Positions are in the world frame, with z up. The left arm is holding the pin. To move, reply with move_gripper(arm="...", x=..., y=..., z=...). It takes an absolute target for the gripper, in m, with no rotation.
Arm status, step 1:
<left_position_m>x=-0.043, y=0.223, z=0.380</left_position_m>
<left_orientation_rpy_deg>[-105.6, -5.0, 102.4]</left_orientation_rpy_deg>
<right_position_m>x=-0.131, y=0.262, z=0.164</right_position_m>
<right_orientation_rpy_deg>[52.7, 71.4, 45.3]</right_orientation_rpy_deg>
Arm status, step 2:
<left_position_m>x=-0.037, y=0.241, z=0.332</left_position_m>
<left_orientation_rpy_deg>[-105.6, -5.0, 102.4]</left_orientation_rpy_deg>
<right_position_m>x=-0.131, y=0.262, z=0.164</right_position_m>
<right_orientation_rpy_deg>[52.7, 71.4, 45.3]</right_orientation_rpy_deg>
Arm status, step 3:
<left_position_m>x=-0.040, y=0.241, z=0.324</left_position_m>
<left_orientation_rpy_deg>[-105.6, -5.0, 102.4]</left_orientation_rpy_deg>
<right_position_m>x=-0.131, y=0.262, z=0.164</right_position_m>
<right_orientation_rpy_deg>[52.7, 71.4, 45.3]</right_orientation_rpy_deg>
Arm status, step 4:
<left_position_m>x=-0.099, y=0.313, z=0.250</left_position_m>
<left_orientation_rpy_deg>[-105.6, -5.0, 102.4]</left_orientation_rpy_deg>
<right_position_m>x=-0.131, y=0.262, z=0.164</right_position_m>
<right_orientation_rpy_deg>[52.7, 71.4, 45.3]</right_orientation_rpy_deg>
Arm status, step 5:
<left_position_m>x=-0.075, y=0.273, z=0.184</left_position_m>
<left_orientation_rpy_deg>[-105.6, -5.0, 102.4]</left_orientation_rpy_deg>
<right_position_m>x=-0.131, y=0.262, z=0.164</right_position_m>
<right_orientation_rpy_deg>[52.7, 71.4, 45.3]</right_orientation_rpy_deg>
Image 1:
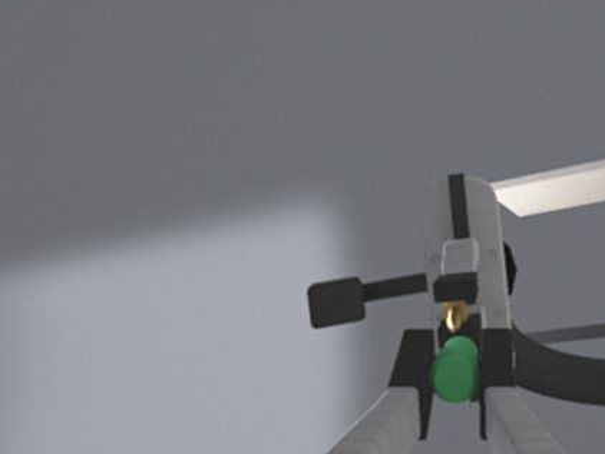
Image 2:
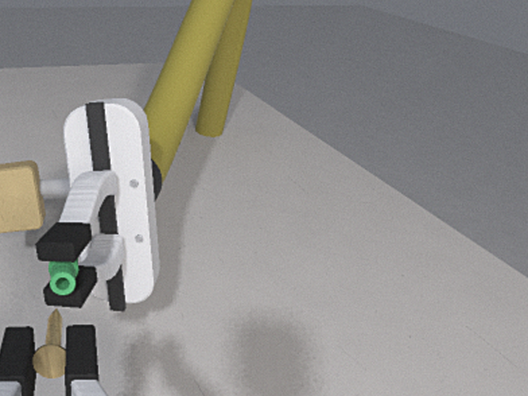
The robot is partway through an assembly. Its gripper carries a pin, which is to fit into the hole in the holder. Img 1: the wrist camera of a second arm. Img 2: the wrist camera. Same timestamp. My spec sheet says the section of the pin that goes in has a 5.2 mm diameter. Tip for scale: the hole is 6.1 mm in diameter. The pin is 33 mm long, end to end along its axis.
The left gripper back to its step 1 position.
move_gripper(arm="left", x=-0.043, y=0.223, z=0.380)

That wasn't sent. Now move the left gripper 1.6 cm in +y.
move_gripper(arm="left", x=-0.075, y=0.289, z=0.184)
